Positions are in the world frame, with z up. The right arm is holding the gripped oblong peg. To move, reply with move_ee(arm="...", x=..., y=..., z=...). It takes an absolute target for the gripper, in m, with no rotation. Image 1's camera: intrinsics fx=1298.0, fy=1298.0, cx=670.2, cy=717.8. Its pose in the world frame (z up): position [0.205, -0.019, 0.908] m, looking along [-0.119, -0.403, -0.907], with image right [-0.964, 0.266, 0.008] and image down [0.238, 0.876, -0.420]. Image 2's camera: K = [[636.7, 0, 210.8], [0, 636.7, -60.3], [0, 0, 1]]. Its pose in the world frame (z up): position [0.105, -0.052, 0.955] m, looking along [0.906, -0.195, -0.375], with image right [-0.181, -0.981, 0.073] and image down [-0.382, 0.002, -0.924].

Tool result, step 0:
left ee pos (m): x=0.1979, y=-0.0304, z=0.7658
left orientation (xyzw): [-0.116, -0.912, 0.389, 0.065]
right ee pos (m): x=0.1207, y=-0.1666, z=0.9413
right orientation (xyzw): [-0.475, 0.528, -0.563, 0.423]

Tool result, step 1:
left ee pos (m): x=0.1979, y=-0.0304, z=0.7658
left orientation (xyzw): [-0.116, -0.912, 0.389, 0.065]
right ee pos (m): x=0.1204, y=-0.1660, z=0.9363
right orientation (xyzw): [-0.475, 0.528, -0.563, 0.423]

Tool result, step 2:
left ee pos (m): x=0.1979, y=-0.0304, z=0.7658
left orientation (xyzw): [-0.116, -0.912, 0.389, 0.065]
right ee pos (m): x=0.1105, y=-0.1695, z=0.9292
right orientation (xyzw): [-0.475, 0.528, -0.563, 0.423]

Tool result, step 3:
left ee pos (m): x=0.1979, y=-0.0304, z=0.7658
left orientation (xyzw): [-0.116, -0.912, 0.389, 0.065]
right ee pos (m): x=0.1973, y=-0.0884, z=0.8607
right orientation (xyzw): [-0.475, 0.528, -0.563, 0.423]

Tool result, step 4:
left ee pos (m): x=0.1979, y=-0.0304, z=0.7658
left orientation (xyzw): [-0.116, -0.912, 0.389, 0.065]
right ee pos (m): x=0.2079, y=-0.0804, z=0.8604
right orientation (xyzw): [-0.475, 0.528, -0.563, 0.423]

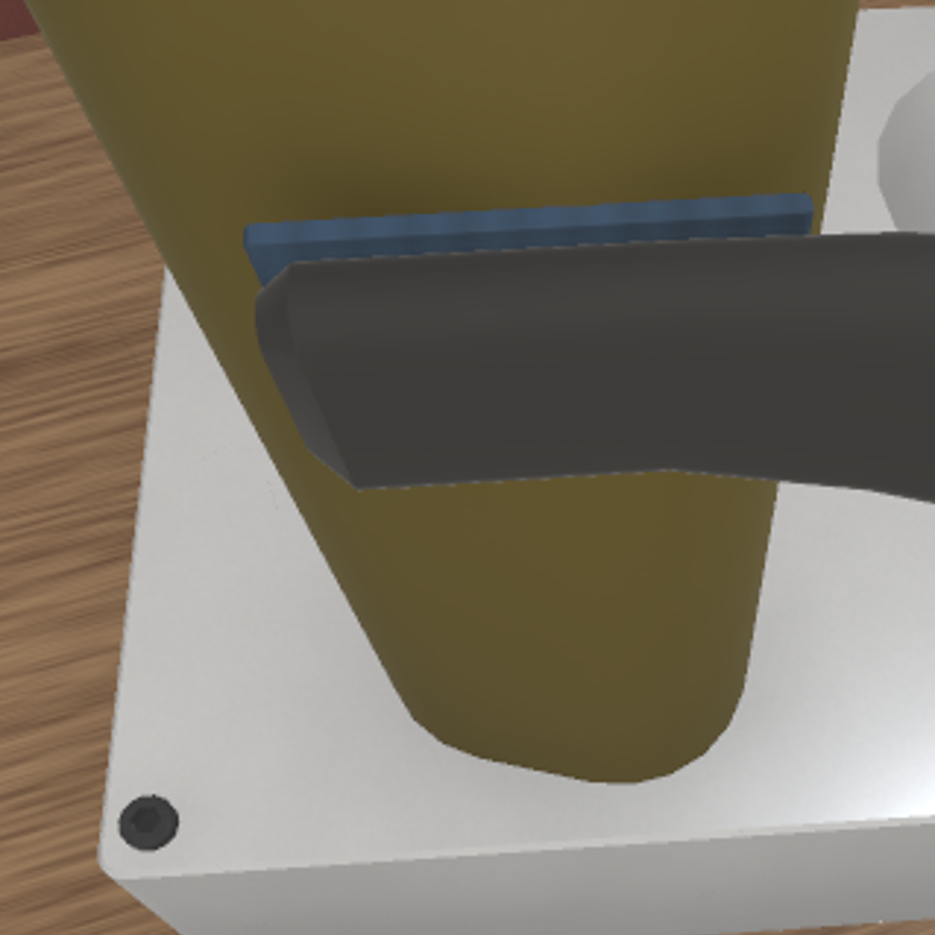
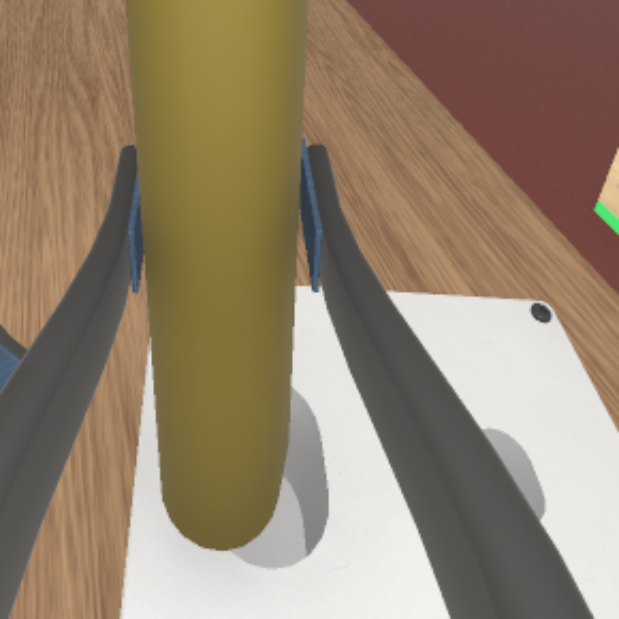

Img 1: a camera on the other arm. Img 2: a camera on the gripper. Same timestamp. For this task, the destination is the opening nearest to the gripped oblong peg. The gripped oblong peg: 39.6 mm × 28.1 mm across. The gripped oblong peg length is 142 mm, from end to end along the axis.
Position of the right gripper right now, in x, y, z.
x=0.2079, y=-0.0804, z=0.8604

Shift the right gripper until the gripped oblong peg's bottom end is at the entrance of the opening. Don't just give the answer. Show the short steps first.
Now at x=0.2079, y=-0.0804, z=0.8604
Move by x=-0.0021, y=-0.0089, z=-0.0014
x: 0.2079 - 0.0021 = 0.2058
y: -0.0804 - 0.0089 = -0.0893
z: 0.8604 - 0.0014 = 0.8590
So: move_ee(arm="right", x=0.2058, y=-0.0893, z=0.8590)

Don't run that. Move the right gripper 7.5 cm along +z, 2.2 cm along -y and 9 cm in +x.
move_ee(arm="right", x=0.2979, y=-0.1024, z=0.9354)
